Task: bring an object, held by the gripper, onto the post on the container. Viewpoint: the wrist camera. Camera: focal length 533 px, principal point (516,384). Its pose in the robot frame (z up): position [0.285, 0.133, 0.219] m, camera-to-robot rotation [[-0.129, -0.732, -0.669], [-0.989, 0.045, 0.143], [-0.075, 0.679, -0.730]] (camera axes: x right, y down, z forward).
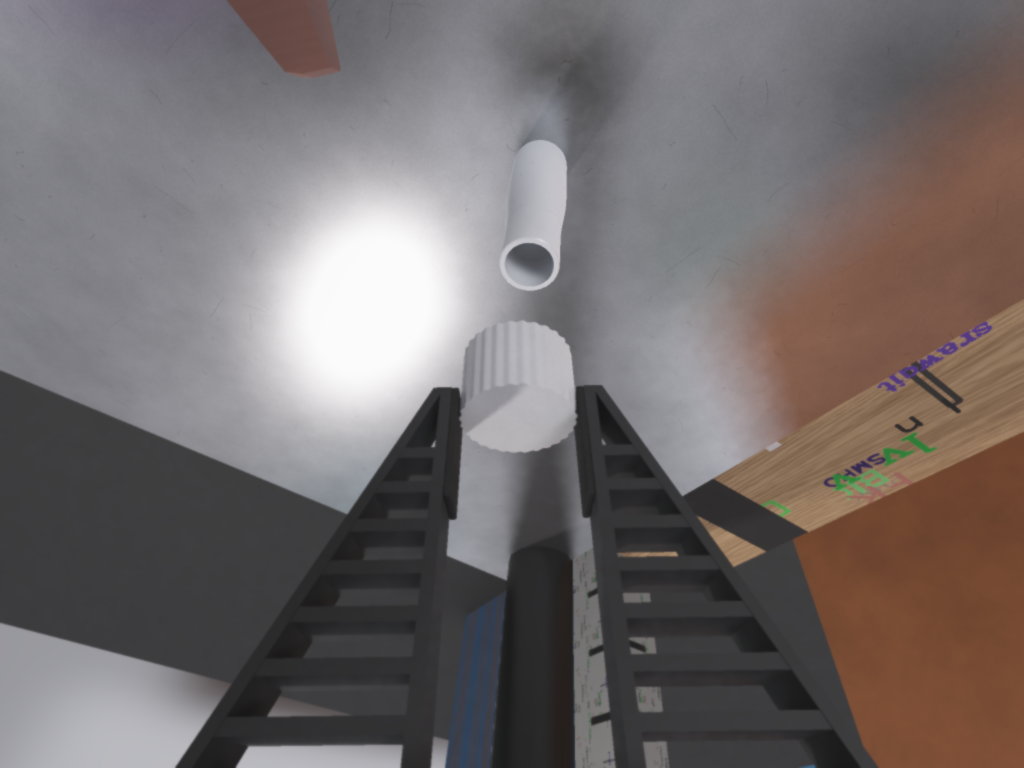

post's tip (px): (529,265)
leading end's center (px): (517,359)
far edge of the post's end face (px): (526,290)
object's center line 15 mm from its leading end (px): (518,410)
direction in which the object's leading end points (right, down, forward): [-0.01, -0.77, 0.64]
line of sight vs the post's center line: 30°
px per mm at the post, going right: 3.3
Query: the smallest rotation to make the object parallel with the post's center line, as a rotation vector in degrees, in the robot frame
[-4, 8, 0]
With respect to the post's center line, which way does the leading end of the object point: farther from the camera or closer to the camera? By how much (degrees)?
closer, 7°
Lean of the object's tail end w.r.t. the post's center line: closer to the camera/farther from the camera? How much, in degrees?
farther, 7°
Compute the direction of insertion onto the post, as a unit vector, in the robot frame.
[0.00, 0.00, -1.00]
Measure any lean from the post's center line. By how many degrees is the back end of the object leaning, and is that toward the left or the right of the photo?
5°, toward the right.
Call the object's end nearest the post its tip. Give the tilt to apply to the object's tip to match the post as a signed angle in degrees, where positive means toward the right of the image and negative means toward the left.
+5°
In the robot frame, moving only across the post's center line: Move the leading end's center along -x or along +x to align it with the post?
-x
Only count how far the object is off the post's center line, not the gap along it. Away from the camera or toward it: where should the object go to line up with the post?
Away from it
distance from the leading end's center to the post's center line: 2.1 mm
